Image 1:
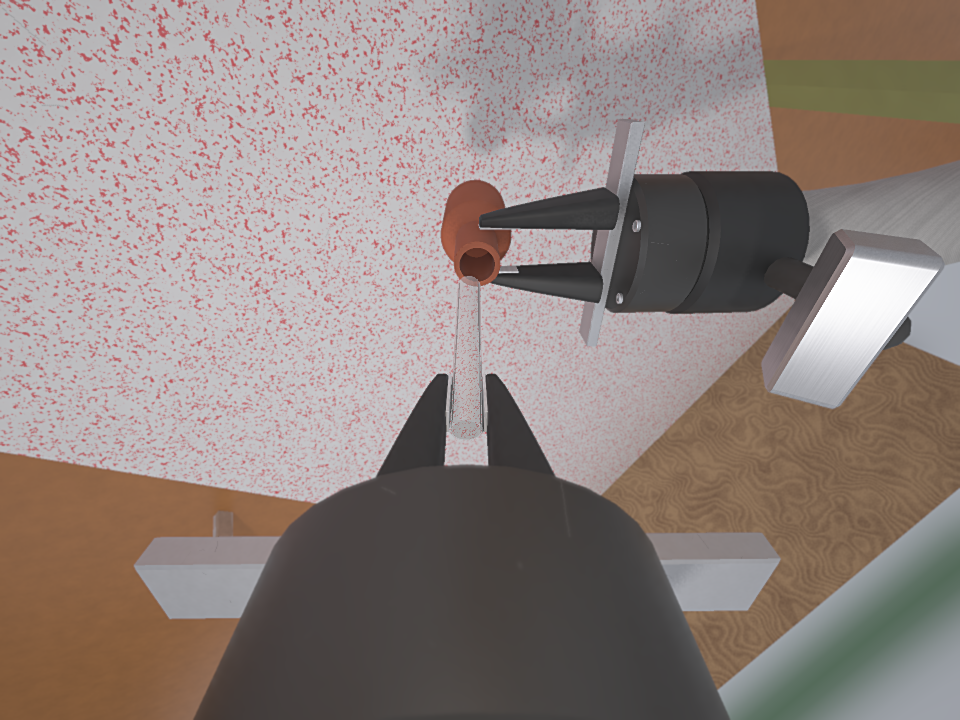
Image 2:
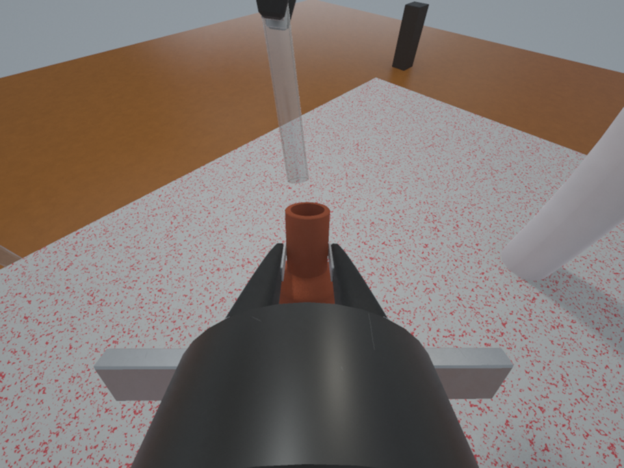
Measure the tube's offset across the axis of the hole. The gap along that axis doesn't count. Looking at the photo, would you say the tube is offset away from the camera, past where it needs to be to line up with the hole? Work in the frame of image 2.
Yes
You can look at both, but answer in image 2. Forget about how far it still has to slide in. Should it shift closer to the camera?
Yes
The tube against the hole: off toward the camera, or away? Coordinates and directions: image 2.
away
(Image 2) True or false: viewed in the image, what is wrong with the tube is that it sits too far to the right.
False
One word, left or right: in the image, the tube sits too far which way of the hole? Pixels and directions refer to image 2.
left
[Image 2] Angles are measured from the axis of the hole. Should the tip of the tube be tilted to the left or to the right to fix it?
The tip should be tilted to the left.
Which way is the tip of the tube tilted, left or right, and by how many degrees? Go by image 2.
Right, 7.1 degrees
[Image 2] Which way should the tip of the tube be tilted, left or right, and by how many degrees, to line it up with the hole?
Left, 7.1 degrees
